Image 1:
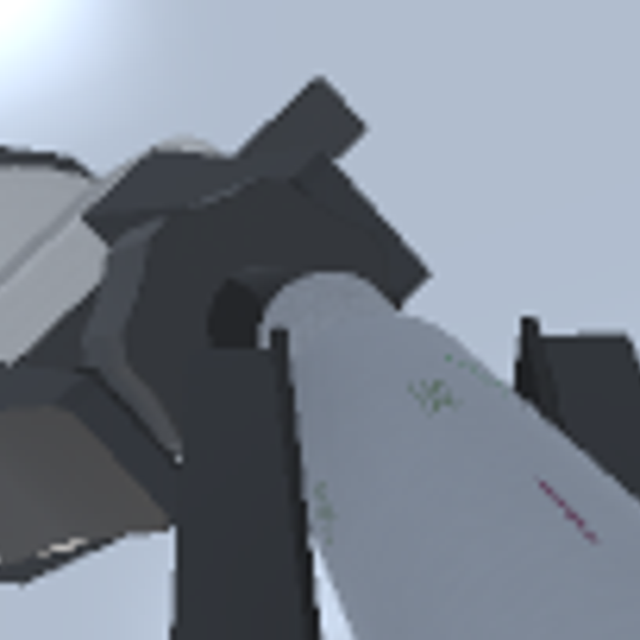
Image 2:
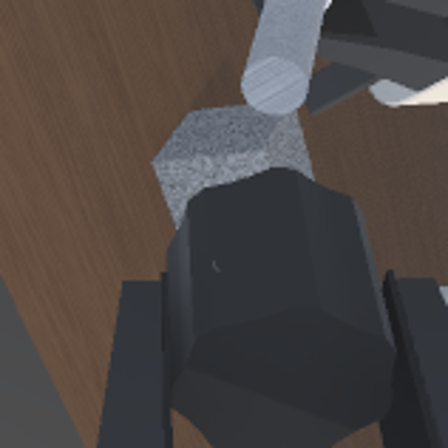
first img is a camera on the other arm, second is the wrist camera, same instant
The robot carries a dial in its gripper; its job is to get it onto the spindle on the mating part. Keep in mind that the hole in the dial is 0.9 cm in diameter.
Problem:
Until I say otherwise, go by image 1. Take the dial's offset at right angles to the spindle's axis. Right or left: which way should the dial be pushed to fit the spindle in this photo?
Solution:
It should be pushed to the right.
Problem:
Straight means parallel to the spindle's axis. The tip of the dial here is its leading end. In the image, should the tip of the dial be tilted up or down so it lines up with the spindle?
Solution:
down
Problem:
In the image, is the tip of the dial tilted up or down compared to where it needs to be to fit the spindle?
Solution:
up
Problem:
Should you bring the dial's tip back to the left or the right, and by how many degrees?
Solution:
The left, 10°
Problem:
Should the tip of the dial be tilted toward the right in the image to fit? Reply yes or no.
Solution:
no
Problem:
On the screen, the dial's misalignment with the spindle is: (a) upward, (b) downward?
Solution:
(b) downward
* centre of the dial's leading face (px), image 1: [265, 325]
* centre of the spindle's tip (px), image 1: [329, 342]
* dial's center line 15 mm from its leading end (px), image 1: [223, 330]
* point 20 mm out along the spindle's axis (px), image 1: [302, 303]
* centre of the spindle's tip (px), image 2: [274, 86]
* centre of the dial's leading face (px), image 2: [265, 246]
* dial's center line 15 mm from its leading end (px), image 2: [278, 347]
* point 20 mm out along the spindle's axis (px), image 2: [251, 177]
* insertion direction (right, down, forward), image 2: [0.23, -0.69, 0.69]
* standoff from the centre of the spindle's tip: 30.7 mm
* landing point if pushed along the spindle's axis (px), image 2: [298, 95]
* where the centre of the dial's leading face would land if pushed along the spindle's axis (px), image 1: [299, 389]
